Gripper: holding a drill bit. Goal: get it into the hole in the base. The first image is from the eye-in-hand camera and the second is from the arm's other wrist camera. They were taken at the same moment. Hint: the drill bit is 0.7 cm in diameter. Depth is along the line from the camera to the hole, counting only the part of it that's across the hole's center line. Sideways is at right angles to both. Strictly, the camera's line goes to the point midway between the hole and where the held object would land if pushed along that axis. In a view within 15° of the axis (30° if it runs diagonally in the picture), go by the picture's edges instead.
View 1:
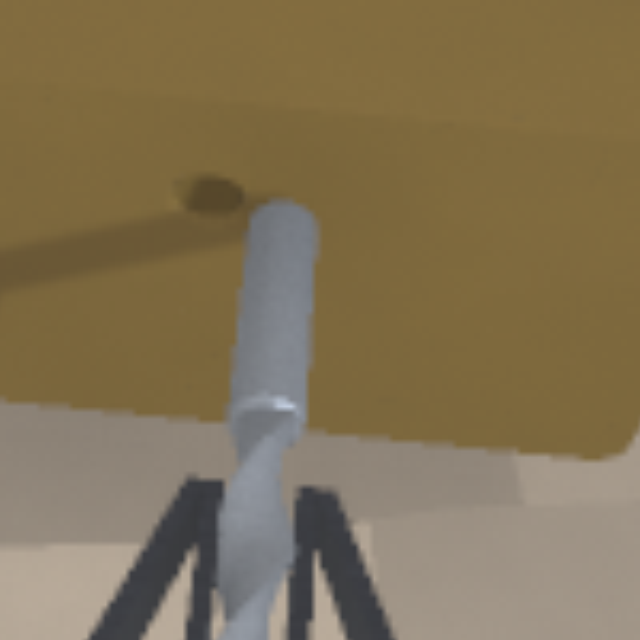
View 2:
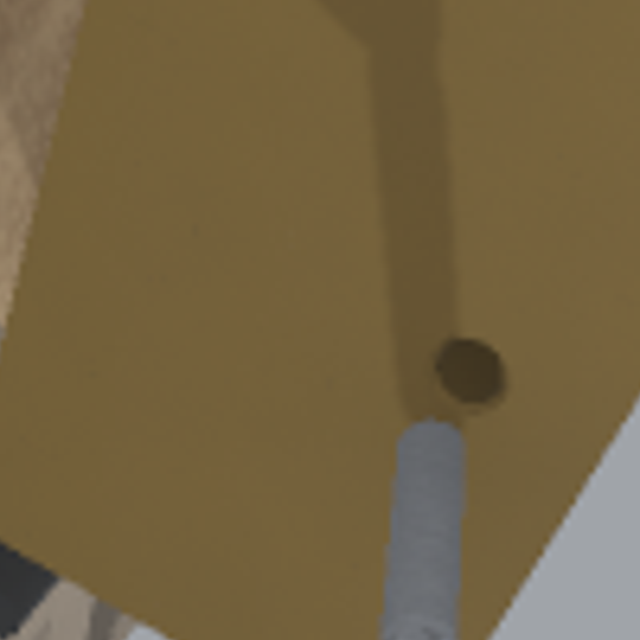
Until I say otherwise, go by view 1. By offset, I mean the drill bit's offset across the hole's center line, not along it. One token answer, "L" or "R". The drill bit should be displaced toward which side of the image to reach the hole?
L
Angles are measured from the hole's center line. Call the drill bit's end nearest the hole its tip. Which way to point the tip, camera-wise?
Toward the camera.
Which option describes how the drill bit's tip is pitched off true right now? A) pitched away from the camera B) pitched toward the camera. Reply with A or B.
A
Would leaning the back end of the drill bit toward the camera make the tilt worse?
Yes
